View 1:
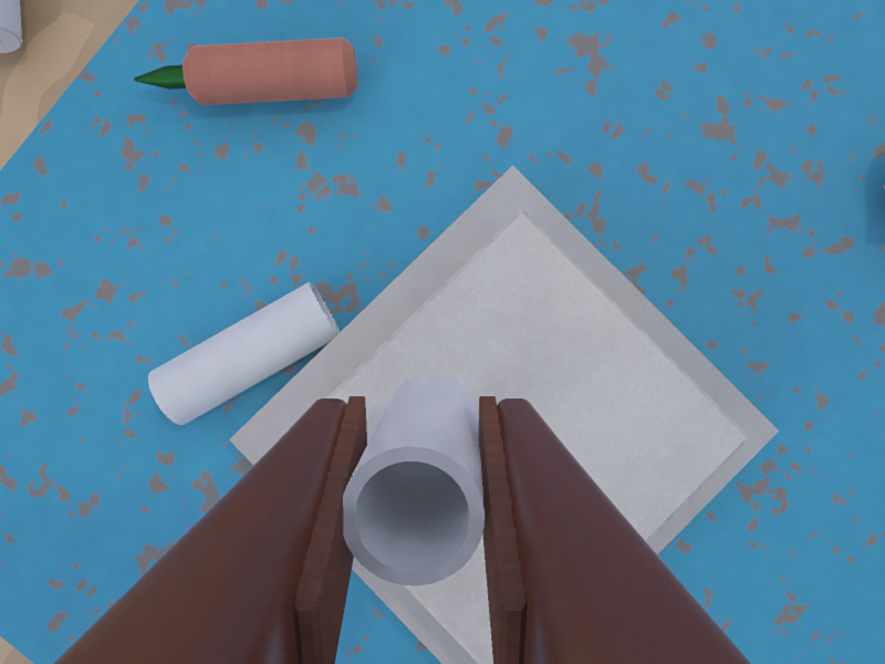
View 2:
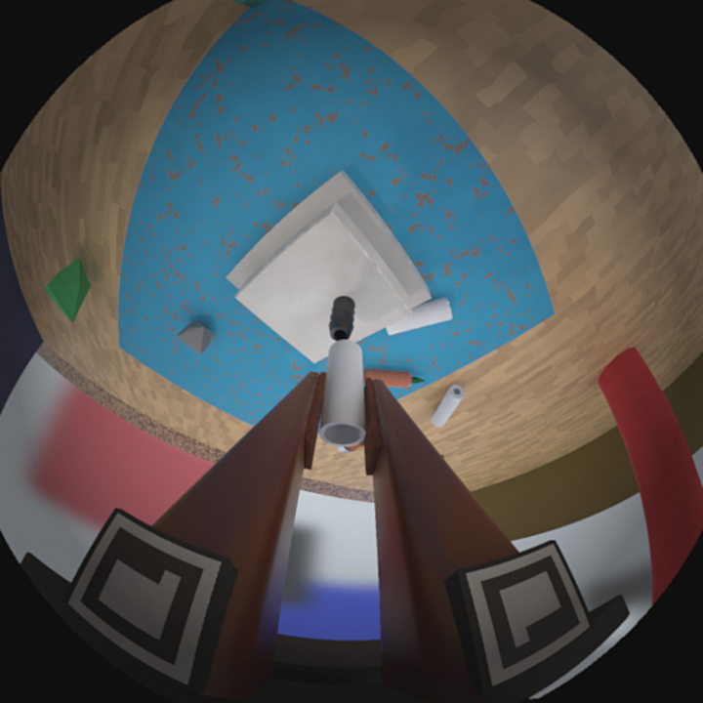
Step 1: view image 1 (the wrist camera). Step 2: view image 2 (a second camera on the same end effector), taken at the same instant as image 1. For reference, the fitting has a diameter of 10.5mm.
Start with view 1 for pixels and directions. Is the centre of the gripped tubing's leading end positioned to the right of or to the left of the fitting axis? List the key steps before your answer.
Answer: Leading end at [432, 417], fitting at [452, 463]
Gap along the axis ≈ 2.9 mm
Pushed straight on, it lands at [432, 416]
Its miss has a component of 19.4 px left
Scale that way ≈ 6.47 px/mm
Offset = 19.4 / 6.47 = 3.0 mm
=> left
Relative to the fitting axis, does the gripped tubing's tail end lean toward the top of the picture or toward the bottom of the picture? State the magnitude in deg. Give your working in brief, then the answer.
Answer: Leading end at [432, 417]
30 mm back along its center line: [419, 483]
If it were straight, that would be at [428, 433]
The difference has a component of 49.7 px toward the bottom of the picture
At about 9.35 px/mm, that's 49.7 / 9.35 = 5.3 mm
Its tail end leans asin(5.3 / 30) = 10° that way, so its leading end points toward the top of the picture
=> 10 deg down
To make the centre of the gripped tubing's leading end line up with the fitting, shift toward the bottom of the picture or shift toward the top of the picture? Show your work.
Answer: Leading end at [432, 417], fitting at [452, 463]
Gap along the axis ≈ 2.9 mm
Pushed straight on, it lands at [432, 416]
Its miss has a component of 47.1 px toward the top of the picture
Scale that way ≈ 6.52 px/mm
Offset = 47.1 / 6.52 = 7.2 mm
=> down
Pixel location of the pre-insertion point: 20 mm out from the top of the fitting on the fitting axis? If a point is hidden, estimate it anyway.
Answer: [454, 483]
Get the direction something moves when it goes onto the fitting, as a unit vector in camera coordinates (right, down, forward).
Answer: [0.00, 0.06, 1.00]
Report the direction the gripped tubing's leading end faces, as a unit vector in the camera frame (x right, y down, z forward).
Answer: [0.03, -0.11, 0.99]
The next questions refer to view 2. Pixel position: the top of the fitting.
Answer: [340, 334]
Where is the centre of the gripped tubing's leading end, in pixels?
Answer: [345, 353]
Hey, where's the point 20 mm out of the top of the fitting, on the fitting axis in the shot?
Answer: [335, 374]
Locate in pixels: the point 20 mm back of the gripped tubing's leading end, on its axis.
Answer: [344, 387]
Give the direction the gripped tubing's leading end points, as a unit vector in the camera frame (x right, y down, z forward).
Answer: [0.00, -0.60, 0.80]
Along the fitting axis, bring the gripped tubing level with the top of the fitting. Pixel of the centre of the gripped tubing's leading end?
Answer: [345, 348]
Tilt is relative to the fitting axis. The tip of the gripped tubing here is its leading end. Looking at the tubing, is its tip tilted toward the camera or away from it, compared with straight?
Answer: away
